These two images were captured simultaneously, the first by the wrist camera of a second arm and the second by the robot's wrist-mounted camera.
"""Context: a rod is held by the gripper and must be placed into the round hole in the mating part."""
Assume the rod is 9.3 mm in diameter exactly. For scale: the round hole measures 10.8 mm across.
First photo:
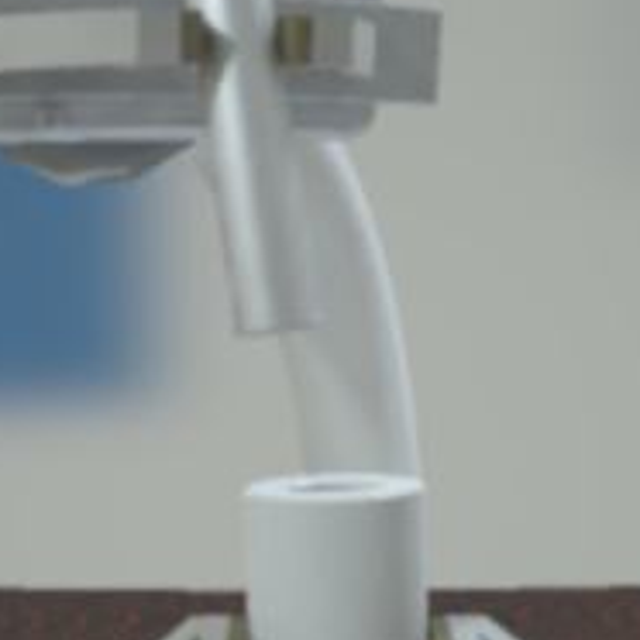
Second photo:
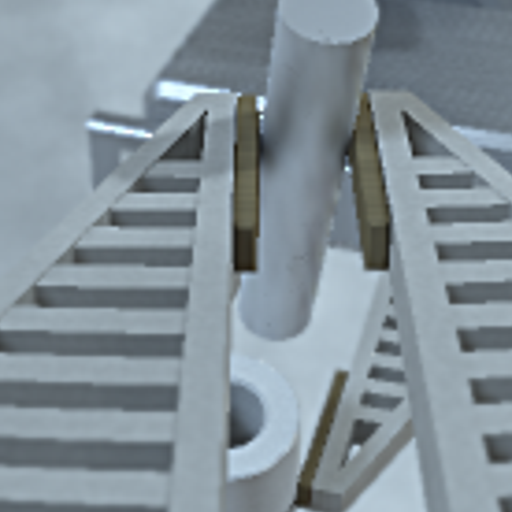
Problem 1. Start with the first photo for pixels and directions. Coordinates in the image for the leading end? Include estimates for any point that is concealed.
[279, 330]
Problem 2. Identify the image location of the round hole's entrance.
[333, 485]
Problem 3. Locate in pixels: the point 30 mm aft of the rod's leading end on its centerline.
[238, 60]
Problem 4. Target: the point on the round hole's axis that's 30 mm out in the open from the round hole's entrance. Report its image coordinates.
[324, 216]
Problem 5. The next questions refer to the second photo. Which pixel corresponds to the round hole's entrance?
[224, 413]
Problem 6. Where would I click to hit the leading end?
[275, 309]
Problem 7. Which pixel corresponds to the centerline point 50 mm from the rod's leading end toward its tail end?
[326, 21]
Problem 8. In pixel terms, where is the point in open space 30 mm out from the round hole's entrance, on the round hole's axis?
[214, 276]
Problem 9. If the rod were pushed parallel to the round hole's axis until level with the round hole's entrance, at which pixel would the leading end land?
[275, 384]
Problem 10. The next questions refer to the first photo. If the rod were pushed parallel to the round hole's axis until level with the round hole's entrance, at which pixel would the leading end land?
[285, 494]
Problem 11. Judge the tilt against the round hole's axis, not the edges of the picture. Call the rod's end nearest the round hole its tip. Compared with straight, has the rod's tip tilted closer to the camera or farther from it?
Closer to the camera.
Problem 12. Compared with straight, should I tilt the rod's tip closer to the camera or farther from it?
Farther from the camera.
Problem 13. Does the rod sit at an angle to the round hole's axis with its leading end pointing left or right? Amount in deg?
right, 7°
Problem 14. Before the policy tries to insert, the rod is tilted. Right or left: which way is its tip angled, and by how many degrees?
Right, 7 degrees
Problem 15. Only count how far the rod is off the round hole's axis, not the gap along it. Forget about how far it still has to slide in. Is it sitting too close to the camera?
Yes
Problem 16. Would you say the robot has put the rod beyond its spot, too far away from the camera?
No
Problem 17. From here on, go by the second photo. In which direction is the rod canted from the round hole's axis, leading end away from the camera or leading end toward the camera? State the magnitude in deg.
away, 5°
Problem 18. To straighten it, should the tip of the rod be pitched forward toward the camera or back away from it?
The tip should be pitched forward toward the camera.
